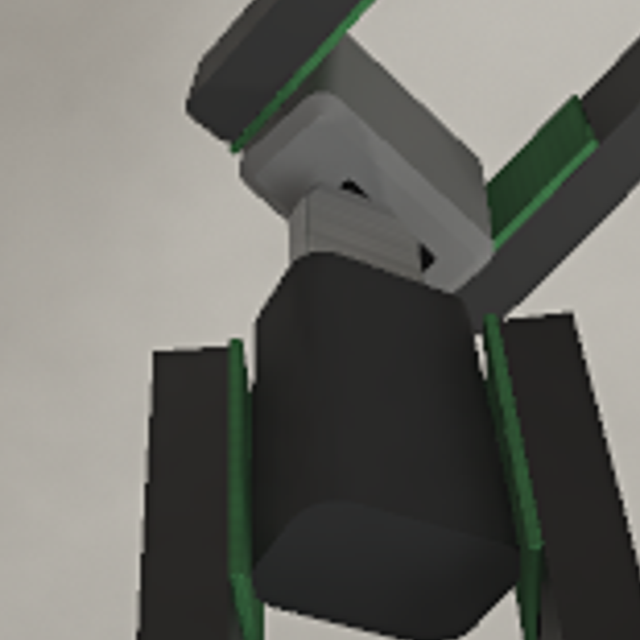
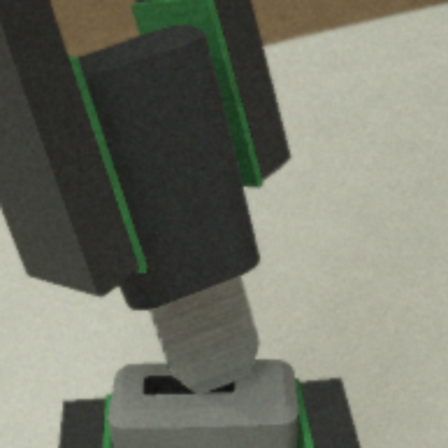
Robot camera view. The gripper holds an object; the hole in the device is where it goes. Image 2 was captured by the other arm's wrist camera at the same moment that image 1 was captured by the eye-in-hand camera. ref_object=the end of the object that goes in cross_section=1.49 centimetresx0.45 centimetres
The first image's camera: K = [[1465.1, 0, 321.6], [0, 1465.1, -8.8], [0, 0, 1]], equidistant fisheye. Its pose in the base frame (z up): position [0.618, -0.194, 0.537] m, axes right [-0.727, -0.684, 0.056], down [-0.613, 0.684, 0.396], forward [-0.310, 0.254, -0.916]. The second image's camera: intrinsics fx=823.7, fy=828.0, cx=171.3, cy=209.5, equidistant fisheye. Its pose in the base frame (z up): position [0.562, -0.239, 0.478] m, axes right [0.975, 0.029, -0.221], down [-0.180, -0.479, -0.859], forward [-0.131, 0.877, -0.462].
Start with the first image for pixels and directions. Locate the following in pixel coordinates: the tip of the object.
(350, 202)

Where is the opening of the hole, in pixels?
(379, 231)

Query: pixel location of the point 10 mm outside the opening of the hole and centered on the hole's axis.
(378, 271)

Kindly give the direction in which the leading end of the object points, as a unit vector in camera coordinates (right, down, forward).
[-0.04, -0.49, 0.87]

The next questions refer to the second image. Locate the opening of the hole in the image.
(188, 384)

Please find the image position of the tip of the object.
(222, 380)

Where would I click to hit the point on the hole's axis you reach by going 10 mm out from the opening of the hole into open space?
(184, 336)

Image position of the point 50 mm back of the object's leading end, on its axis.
(130, 88)

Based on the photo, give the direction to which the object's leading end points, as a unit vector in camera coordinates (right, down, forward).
[0.28, 0.88, 0.38]

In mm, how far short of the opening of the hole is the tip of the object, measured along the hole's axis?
1.1 mm

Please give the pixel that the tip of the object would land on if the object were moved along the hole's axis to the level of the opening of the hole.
(222, 385)

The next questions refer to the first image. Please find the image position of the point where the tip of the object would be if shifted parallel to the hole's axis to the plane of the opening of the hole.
(350, 198)

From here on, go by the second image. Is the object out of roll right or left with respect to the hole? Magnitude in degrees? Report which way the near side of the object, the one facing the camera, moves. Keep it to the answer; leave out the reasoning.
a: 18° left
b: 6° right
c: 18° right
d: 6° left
c

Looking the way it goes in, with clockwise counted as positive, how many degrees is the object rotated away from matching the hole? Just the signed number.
-18

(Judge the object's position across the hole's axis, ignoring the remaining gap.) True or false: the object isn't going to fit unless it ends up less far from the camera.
False

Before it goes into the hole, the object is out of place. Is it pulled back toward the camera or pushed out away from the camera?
Pulled back

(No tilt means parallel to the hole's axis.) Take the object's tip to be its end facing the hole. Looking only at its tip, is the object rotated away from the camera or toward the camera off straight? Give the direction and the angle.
Toward the camera, 6°

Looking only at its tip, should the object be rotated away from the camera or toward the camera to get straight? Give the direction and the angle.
Away from the camera, 6°

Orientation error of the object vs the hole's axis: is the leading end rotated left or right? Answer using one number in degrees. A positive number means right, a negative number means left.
12

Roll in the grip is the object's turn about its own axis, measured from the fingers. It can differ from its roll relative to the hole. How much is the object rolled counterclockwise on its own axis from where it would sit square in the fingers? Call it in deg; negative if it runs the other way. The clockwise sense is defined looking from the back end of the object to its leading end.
-32

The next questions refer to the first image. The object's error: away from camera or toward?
Toward the camera.

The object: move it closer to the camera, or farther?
Farther
